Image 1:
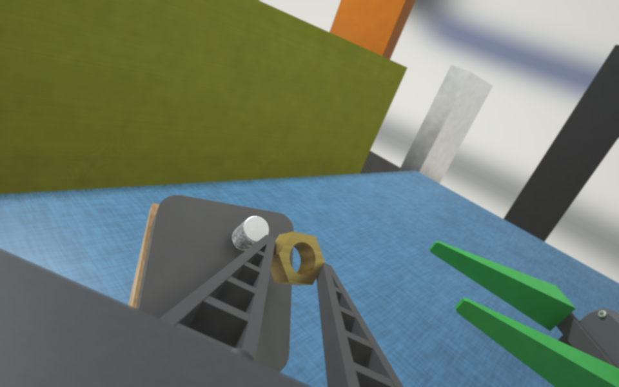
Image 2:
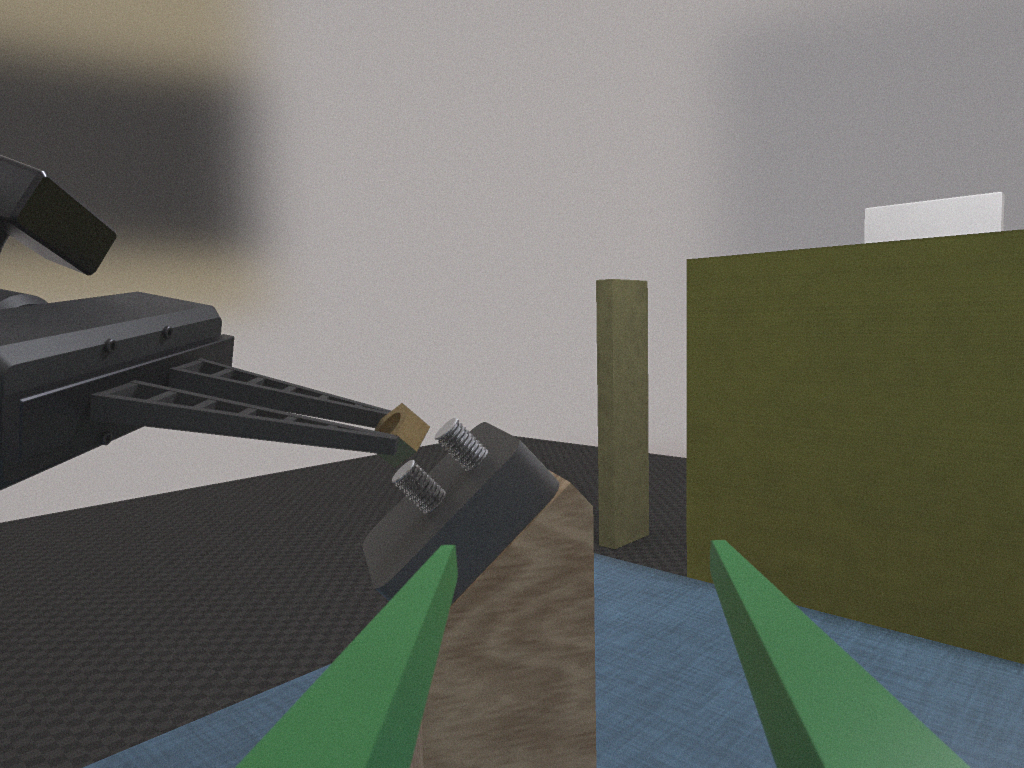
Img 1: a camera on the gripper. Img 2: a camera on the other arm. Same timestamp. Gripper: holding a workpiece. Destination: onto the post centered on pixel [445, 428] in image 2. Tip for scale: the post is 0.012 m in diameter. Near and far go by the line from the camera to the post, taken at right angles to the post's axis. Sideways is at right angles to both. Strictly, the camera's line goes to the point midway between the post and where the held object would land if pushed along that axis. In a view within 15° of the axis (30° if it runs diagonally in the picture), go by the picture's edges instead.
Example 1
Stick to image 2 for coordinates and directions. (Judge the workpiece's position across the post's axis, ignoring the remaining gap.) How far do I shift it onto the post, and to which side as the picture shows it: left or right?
13.5 mm to the right

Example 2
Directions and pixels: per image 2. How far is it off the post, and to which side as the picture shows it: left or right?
13.5 mm to the left

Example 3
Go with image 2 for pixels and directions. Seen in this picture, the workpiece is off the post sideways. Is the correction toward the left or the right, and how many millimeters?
Toward the right, 13.5 mm

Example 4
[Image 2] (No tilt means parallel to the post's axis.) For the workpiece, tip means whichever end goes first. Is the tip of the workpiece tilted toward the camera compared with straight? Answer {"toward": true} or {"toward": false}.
{"toward": false}

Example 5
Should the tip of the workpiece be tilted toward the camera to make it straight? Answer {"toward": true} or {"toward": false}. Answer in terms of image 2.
{"toward": true}

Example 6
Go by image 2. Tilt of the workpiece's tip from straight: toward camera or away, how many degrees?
Away, 11°

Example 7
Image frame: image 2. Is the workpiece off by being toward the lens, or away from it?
Toward the lens, 11.9 mm.

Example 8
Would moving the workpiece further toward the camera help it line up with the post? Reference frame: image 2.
No

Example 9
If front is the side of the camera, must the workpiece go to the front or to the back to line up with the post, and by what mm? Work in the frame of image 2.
To the back, 11.9 mm.

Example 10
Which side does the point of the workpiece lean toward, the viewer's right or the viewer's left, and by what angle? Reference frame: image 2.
The viewer's right, 5°

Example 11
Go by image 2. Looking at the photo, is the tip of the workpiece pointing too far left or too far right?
It's pointing too far right.

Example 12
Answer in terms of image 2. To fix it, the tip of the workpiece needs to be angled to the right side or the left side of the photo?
It needs to be angled to the left side.
